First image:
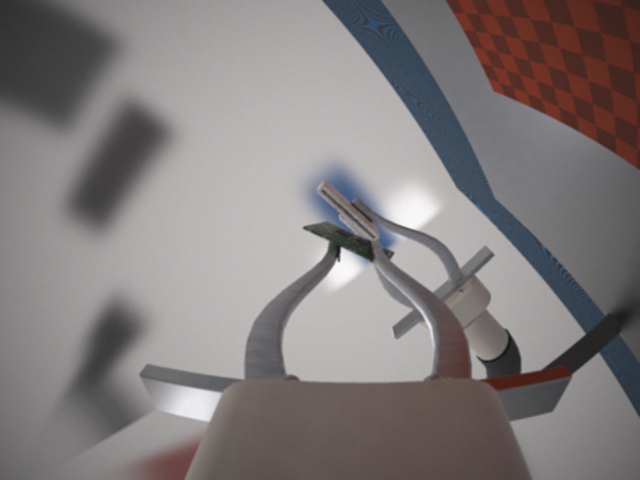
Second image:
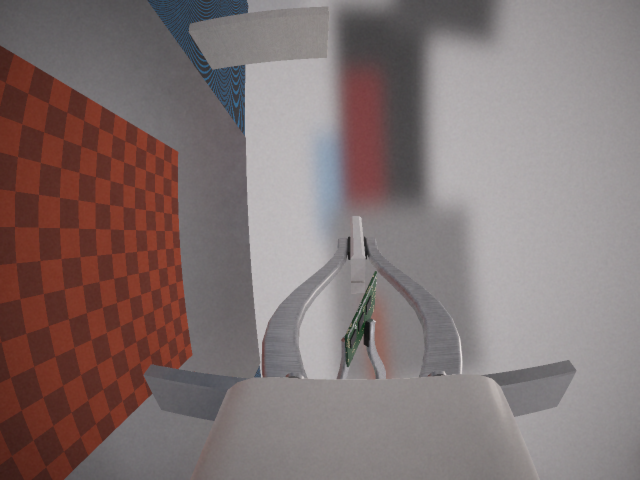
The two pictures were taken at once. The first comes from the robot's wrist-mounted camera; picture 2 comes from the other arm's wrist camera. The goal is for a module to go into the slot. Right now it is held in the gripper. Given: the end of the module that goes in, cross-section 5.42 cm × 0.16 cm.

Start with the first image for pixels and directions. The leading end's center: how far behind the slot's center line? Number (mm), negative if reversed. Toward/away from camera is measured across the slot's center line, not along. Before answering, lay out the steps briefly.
The first image: leading end at [360, 237], slot at [349, 214]
The second image: leading end at [362, 301], slot at [356, 266]
Let g be the gap along the axis, d the offset away from the first image's camera, and s the offset to the right in the first image
s ≈ 7.3 mm
In the first image it looks 16.4 mm out along the axis: 0.27 g + 0.96 d - 0.06 s = 16.4
In the second image it looks 22.0 mm out along the axis: 0.87 g + 0.36 d + 0.35 s = 22.0
Solving: g = 17.1 mm, d = 12.7 mm
=> +12.7
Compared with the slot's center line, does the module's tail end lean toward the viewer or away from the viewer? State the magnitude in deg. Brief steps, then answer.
Leading end at [360, 237]
30 mm back along its center line: [350, 242]
If it were straight, that would be at [362, 253]
The difference has a component of 10.2 px toward the viewer
At about 1.48 px/mm, that's 10.2 / 1.48 = 6.9 mm
Its tail end leans asin(6.9 / 30) = 13° that way, so its leading end points away from the viewer
=> Toward, 13 degrees
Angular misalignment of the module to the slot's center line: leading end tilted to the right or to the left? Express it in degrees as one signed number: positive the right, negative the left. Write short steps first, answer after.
Leading end at [360, 237]
30 mm back along its center line: [350, 242]
If it were straight, that would be at [362, 253]
The difference has a component of 11.1 px to the left
At about 1.59 px/mm, that's 11.1 / 1.59 = 7.0 mm
Its tail end leans asin(7.0 / 30) = 13° that way, so its leading end points to the right
=> +13
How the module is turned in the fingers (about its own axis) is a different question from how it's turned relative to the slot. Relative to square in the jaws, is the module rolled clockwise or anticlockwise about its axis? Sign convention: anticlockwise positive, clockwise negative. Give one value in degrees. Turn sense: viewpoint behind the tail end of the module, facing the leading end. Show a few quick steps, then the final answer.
Across its leading end, its midline runs from [328, 222] to [393, 252]
Square in the fingers, that would run from [325, 236] to [396, 238]
So it's rolled about 23° clockwise
=> -23
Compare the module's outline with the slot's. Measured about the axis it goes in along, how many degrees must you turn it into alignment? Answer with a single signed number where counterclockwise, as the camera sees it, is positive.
-22 degrees
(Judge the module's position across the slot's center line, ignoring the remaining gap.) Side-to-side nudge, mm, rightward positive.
-7.3 mm
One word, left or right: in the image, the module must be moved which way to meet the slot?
left
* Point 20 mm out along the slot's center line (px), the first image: [349, 222]
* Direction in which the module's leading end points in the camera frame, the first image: [0.33, -0.12, 0.93]
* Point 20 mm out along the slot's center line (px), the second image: [356, 292]
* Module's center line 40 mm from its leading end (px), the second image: [361, 332]
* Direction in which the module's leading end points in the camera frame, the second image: [-0.09, -0.72, -0.69]
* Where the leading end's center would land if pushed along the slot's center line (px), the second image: [362, 278]
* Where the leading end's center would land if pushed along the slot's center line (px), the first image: [359, 229]
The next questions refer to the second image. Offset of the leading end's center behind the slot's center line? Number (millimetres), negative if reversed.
-14.2
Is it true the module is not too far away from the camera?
Yes
